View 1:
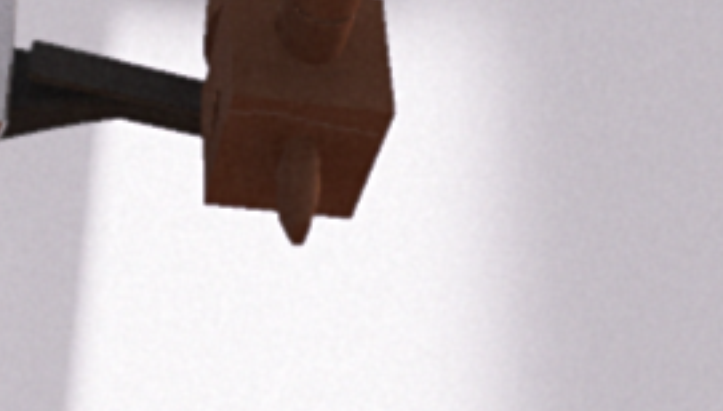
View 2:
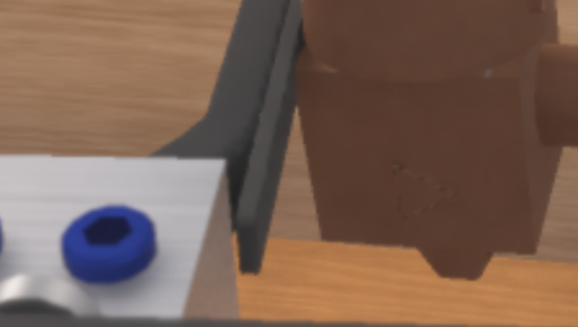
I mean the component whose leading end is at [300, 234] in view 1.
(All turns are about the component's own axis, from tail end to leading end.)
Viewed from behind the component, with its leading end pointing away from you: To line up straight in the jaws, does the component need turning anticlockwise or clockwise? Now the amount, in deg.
Anticlockwise, 11°

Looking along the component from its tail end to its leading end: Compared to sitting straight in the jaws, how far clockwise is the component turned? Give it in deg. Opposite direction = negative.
11

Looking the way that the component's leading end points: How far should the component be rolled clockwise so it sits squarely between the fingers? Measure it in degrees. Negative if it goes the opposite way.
-11
